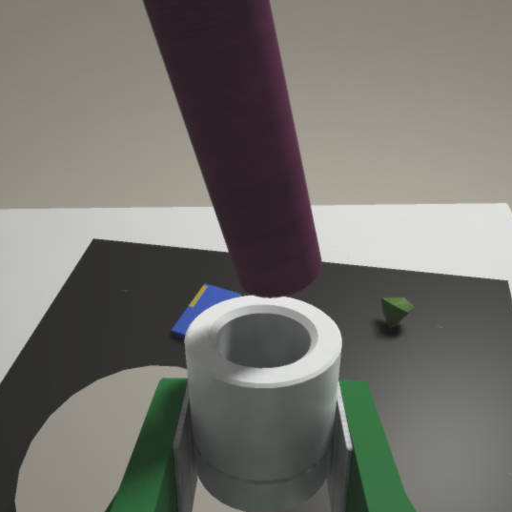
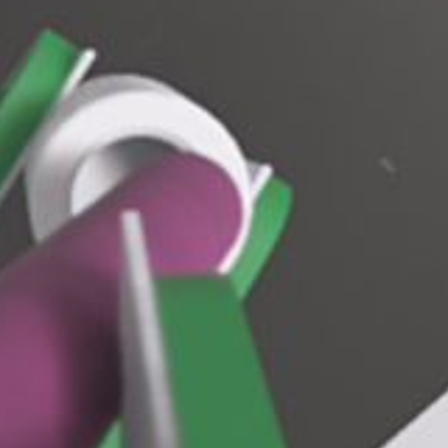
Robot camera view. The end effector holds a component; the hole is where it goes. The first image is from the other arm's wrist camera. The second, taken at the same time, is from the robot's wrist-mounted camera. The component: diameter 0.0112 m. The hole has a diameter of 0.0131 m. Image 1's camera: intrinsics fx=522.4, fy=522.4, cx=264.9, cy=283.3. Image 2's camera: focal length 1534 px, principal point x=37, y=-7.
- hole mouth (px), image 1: x=263, y=333
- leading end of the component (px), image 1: x=279, y=268
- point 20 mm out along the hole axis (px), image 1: x=264, y=193
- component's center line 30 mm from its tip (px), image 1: x=214, y=27
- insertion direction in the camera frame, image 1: [-0.01, 0.87, 0.50]
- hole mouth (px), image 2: x=140, y=203
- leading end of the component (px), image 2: x=182, y=210
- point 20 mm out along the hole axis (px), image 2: x=164, y=240
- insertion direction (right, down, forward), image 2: [-0.03, -0.02, 1.00]
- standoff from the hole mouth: 9 mm
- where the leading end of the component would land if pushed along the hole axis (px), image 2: x=171, y=196
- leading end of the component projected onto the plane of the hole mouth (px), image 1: x=278, y=324
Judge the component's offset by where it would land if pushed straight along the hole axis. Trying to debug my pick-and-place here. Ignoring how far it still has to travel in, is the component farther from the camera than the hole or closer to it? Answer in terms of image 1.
Farther
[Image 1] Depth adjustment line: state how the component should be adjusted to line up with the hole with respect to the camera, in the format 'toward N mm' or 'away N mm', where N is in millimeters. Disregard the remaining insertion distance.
toward 2 mm
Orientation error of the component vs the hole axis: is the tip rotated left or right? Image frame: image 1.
right
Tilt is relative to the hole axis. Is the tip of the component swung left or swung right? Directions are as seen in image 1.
It's swung right.
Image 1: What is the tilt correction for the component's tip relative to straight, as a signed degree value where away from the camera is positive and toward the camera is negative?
-11°
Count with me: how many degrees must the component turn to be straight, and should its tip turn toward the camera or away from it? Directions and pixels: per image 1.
11 degrees, toward the camera.
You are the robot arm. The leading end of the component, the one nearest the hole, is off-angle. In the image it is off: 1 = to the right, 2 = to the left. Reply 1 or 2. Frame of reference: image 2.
1
